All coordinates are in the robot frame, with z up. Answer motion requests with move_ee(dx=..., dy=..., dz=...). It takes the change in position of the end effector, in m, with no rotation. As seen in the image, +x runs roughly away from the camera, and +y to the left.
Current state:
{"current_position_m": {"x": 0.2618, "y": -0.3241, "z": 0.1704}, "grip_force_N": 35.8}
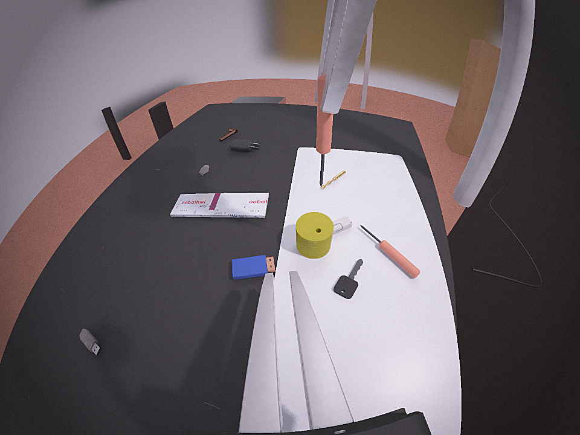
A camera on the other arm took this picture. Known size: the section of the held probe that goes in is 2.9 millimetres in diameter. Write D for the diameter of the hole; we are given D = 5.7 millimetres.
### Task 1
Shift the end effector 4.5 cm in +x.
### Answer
move_ee(dx=0.0450, dy=0.0000, dz=0.0000)
